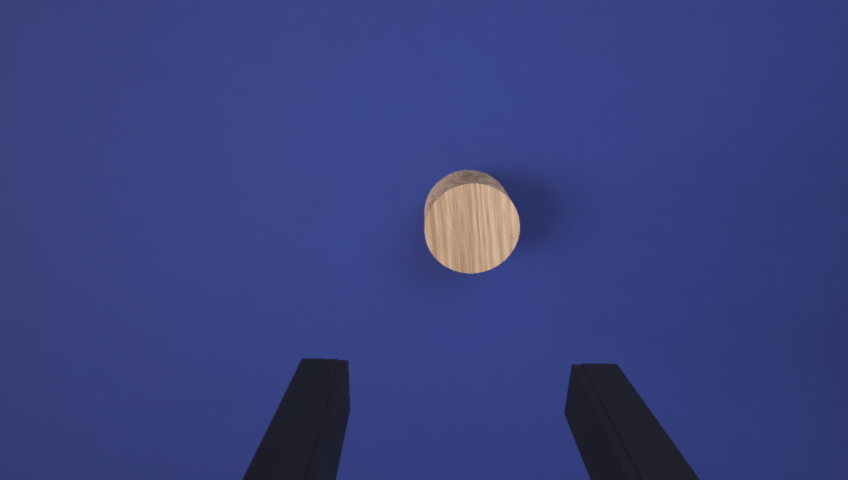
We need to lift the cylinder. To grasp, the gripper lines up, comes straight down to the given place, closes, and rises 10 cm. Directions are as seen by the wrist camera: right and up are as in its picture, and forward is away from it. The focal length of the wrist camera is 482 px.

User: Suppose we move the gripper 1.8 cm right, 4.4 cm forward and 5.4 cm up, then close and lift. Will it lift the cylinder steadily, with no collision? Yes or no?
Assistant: No

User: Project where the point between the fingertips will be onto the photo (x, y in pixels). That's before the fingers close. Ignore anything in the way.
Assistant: [504, 181]

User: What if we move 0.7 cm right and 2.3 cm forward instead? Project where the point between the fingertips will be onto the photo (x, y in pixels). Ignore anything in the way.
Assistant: [476, 362]

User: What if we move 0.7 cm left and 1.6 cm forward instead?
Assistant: [429, 369]

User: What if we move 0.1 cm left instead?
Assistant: [454, 386]

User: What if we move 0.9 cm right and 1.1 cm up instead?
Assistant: [495, 340]
